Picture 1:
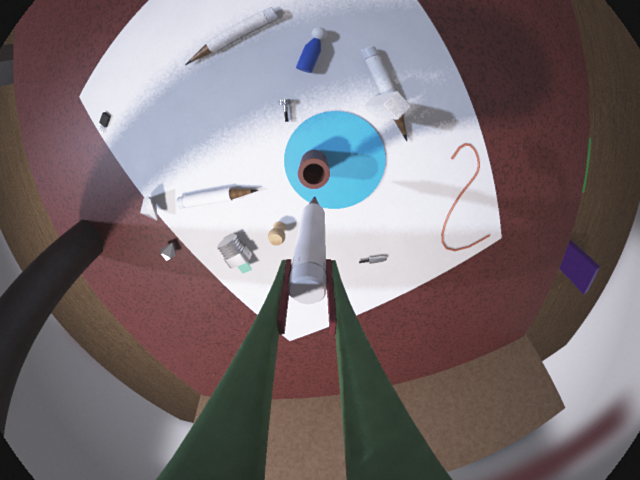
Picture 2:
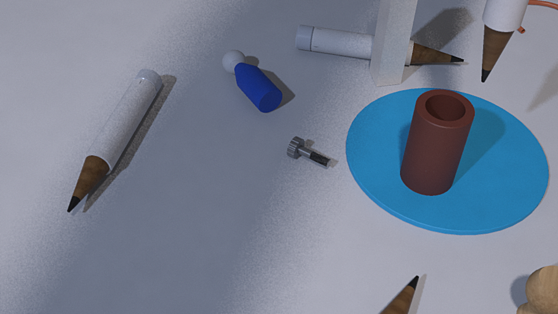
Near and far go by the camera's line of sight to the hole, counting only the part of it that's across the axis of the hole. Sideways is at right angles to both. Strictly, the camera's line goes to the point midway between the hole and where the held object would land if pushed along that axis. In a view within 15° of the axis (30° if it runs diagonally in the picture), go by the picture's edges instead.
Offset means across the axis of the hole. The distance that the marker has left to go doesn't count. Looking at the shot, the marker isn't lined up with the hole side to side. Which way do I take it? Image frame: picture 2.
Left
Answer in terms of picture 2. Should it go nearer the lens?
No
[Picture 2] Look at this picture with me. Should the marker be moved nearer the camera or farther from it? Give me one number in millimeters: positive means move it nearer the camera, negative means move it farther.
-3.1 mm
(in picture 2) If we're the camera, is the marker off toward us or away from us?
toward us
